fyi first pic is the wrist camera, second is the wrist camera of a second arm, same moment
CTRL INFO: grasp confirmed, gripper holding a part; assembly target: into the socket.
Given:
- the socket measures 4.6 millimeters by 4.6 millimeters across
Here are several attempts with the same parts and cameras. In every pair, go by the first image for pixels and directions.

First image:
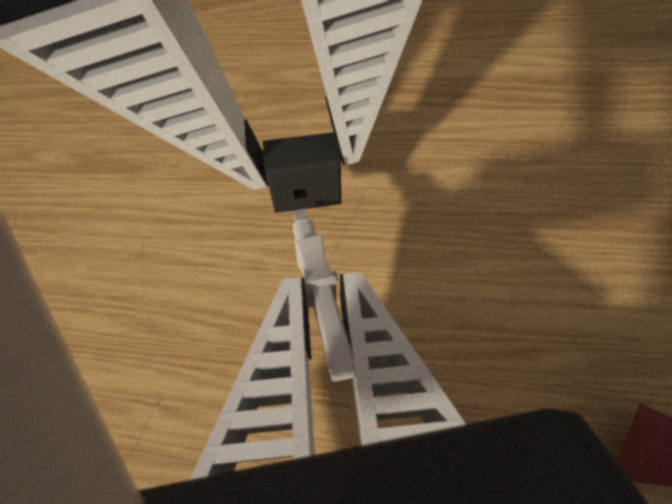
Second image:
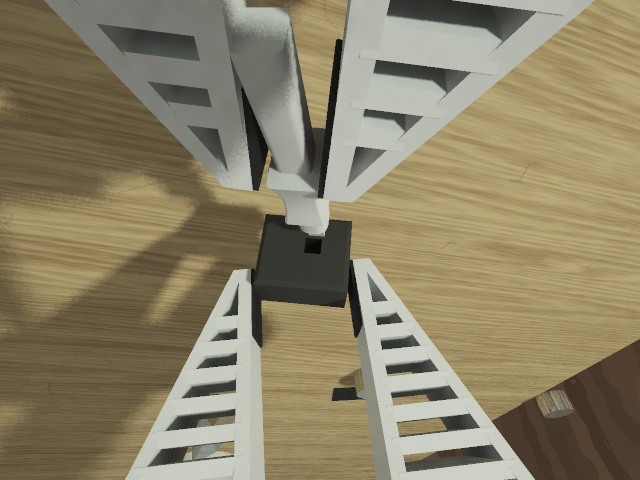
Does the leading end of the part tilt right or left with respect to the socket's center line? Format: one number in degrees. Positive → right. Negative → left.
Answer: -5.0
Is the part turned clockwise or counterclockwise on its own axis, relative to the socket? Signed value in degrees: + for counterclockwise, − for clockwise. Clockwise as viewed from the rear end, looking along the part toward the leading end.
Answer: -1.8
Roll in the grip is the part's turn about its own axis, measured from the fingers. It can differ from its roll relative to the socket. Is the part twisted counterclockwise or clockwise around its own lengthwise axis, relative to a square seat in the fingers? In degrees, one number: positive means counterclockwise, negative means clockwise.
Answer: -0.7
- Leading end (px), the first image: [299, 213]
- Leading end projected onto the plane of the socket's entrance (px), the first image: [297, 196]
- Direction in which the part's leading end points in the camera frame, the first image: [-0.24, -0.70, 0.67]
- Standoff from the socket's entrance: 8.1 mm

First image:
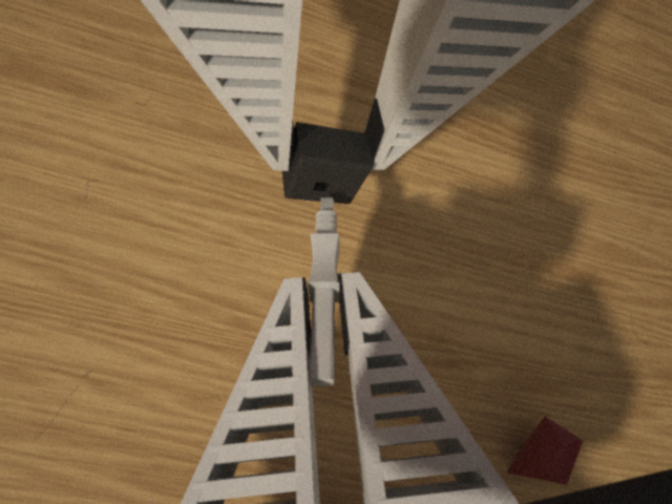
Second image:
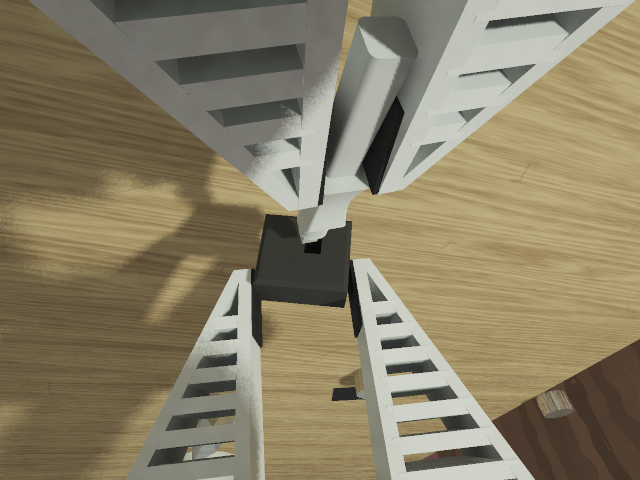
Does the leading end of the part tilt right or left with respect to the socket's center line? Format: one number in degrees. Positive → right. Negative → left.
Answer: 8.2
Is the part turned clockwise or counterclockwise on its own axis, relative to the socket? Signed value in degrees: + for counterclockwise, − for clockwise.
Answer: 19.8
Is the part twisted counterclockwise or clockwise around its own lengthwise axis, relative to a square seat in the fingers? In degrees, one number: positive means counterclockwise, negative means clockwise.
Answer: -0.2
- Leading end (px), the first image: [327, 201]
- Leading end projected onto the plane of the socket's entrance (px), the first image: [324, 187]
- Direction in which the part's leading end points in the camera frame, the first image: [0.01, -0.82, 0.58]
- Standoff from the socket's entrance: 6.2 mm

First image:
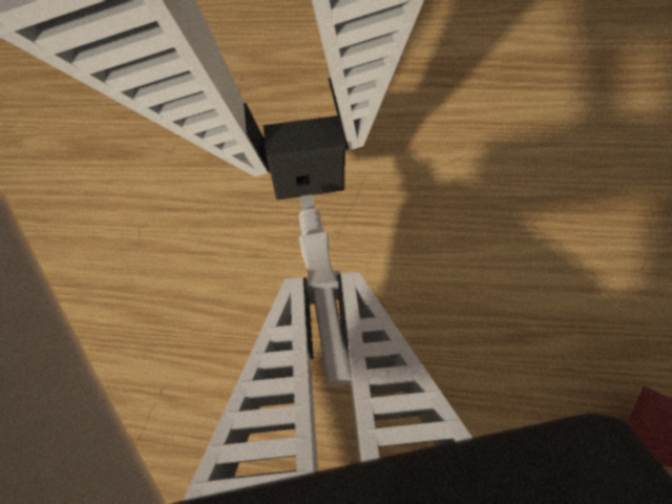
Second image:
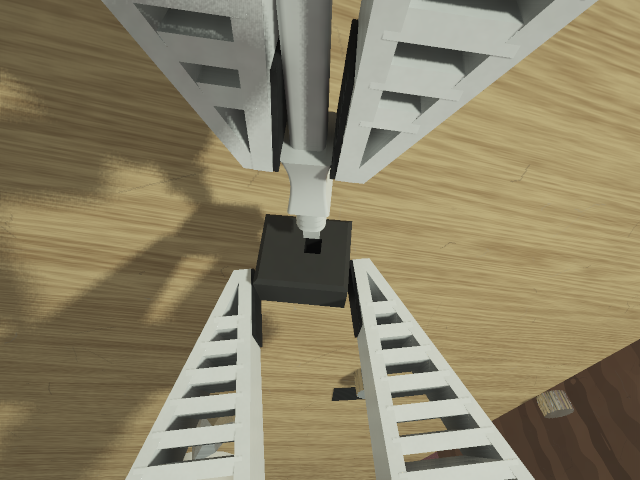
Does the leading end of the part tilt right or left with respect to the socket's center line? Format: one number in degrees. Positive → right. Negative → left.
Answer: 0.1
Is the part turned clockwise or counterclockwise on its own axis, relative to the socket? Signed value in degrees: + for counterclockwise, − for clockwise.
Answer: 0.0
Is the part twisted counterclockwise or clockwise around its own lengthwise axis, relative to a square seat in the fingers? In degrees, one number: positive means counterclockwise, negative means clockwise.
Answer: 0.1
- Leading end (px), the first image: [306, 199]
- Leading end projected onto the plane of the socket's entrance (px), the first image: [303, 180]
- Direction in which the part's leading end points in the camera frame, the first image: [-0.18, -0.83, 0.52]
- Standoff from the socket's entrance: 8.5 mm

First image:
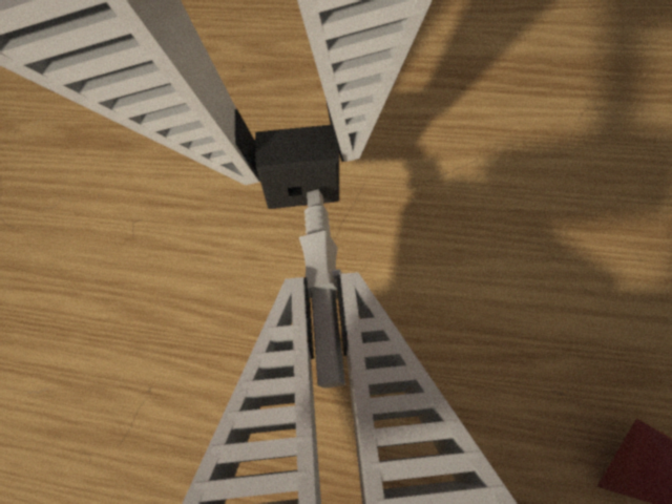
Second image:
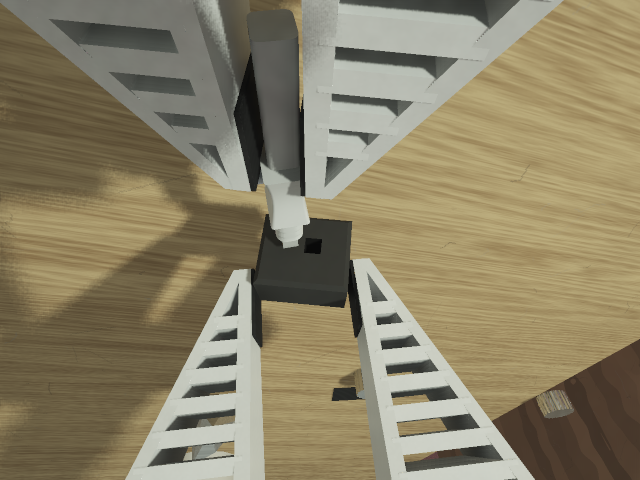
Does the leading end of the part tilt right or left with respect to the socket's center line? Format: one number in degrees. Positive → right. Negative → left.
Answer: 1.8
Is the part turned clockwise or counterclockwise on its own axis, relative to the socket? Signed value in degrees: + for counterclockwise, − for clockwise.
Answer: 17.2
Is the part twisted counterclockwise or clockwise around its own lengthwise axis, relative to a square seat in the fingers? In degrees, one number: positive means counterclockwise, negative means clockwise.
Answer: 17.2
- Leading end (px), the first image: [314, 194]
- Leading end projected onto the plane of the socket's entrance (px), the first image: [314, 189]
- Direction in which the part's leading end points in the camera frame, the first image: [-0.10, -0.88, 0.47]
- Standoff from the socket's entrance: 2.2 mm

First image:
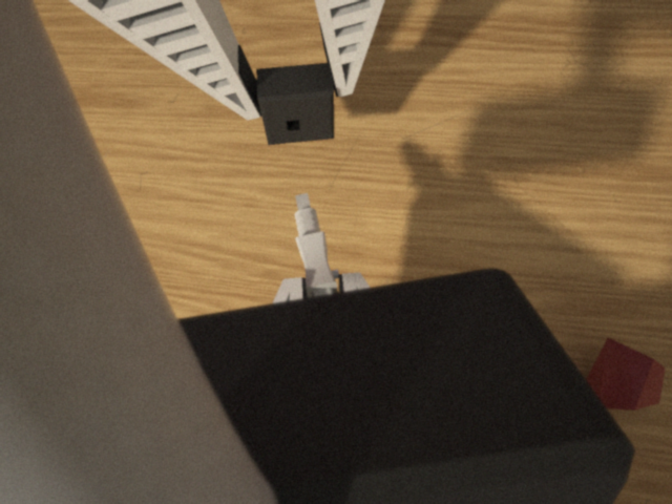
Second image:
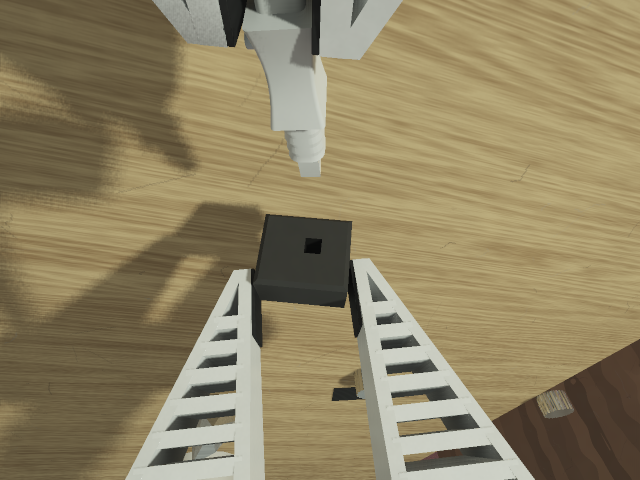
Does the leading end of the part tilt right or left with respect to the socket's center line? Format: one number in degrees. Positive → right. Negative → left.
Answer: -4.7
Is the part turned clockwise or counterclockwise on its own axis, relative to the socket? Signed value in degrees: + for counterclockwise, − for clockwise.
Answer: 3.6
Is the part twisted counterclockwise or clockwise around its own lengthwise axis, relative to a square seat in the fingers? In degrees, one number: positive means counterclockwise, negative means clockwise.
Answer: 3.7
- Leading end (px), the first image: [302, 197]
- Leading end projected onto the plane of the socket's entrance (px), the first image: [295, 133]
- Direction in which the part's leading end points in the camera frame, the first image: [-0.21, -0.84, 0.49]
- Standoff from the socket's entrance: 29.7 mm

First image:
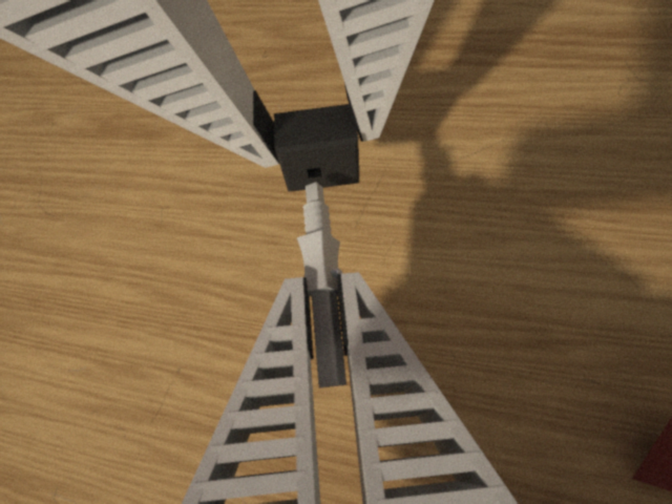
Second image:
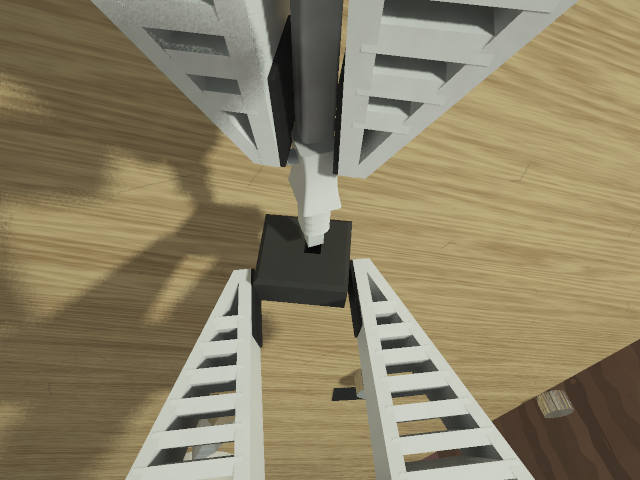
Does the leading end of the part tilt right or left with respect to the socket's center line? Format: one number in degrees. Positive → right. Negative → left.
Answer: -0.3
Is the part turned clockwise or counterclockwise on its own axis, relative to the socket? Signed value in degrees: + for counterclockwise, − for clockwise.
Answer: 24.1
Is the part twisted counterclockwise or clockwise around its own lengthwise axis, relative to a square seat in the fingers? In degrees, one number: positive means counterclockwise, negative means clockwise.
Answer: 28.1
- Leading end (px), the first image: [314, 186]
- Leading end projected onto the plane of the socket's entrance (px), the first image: [312, 170]
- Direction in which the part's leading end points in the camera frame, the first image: [-0.10, -0.93, 0.35]
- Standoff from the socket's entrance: 6.5 mm
